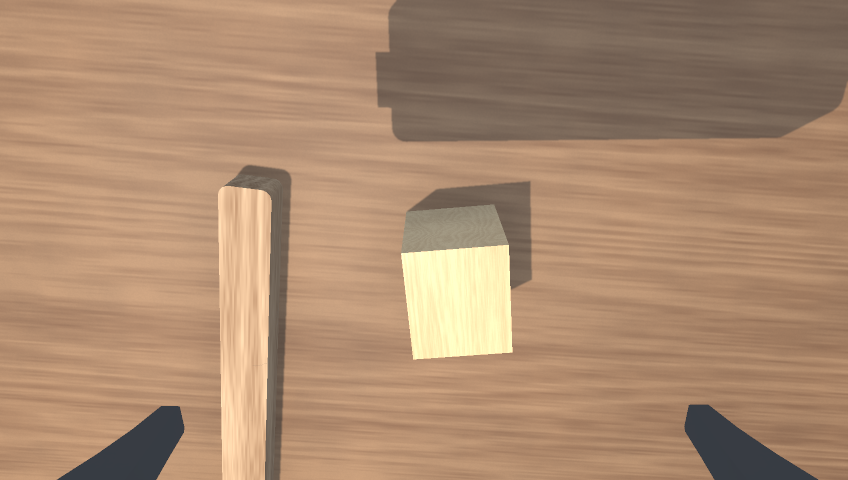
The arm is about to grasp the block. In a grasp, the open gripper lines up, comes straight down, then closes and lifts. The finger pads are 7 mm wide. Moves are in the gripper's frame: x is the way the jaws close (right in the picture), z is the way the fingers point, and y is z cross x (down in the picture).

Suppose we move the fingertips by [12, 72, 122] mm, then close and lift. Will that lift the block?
No.

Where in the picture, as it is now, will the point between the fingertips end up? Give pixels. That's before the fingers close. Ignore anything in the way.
[456, 364]

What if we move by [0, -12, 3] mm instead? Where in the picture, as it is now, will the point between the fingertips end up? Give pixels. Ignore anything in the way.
[432, 360]
